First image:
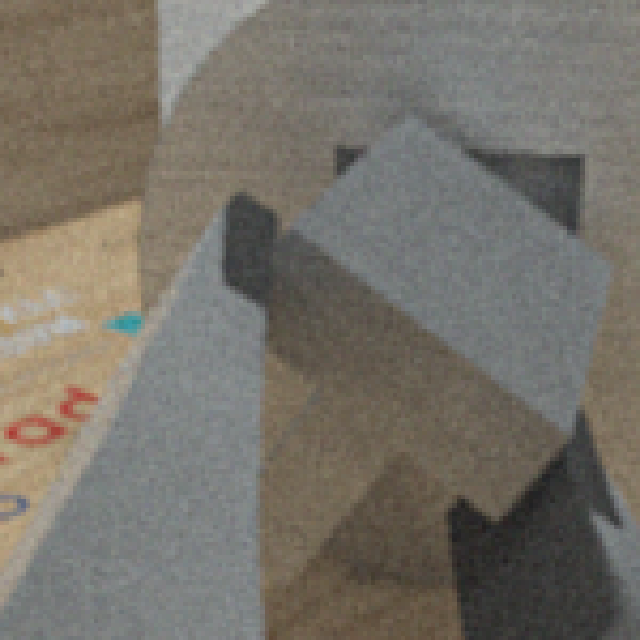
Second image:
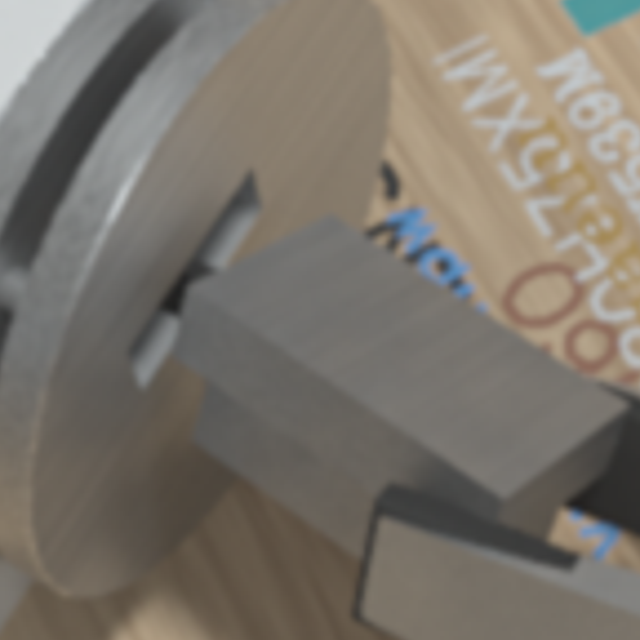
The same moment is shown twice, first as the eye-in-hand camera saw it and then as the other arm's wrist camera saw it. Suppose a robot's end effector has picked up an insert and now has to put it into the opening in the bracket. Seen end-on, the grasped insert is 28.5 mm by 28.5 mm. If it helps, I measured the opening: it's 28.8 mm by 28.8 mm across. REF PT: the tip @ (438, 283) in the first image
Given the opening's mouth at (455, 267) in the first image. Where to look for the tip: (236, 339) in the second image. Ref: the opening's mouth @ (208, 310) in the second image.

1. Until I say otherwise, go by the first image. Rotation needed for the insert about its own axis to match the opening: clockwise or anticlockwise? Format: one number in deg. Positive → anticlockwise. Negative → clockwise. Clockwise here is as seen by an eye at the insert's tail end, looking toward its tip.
34.1
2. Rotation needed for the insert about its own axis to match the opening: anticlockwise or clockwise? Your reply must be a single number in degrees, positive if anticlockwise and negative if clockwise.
34.1
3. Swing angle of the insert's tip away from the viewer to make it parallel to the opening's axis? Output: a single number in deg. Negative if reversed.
-1.1
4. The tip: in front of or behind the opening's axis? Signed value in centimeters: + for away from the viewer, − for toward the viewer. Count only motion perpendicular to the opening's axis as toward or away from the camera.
0.02
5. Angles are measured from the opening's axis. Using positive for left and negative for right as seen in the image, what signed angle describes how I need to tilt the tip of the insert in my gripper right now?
8.9°
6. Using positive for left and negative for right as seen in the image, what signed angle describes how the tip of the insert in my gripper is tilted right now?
-8.9°
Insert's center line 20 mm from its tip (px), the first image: (402, 343)
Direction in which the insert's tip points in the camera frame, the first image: [0.19, -0.34, 0.92]
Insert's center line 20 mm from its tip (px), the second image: (357, 422)
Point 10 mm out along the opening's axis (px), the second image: (275, 342)
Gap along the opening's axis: 0.53 cm
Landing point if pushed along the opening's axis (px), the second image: (201, 323)
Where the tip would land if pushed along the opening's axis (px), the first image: (439, 268)
